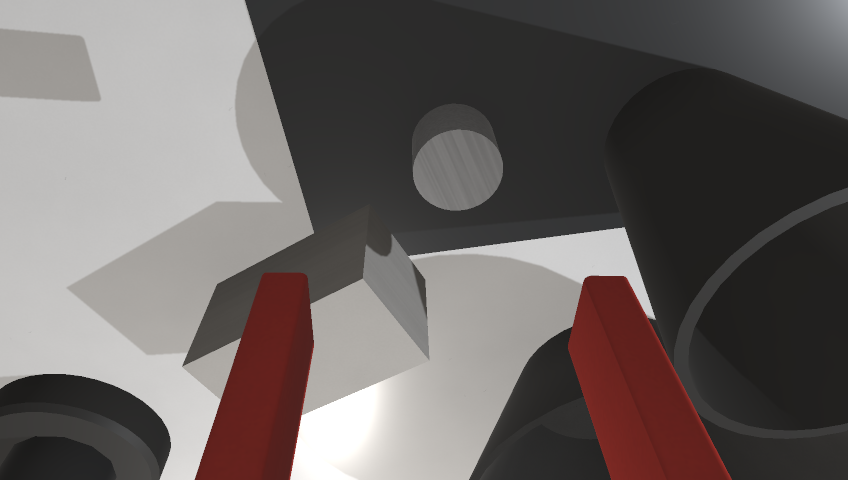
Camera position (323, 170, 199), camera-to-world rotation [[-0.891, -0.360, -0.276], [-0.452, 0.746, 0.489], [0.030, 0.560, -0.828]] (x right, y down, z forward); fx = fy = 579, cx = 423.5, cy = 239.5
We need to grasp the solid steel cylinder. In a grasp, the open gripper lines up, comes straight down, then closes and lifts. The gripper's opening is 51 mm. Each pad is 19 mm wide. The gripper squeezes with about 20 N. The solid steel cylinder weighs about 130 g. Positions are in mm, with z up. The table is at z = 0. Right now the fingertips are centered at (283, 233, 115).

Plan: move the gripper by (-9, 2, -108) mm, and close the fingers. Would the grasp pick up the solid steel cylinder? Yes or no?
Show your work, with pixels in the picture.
Open fingertips: (372, 121) and (516, 124)
Their height above the table: 7 mm
Way in: clear.
The fingers overlap it by 16 mm from their tips.
Width at the pads: 29 mm
Once gripped, the pads press on it about 10° from head-on.
Weight: about 130 g
Center of mass: (455, 156), 9 mm horizontally from the middle of where it's gripped
The pads can hold that.
Answer: Yes

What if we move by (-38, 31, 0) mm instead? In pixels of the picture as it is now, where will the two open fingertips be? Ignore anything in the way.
(417, 455) and (630, 454)

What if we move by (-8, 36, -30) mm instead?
(307, 339) and (496, 340)

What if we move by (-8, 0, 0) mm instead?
(348, 324) and (606, 326)
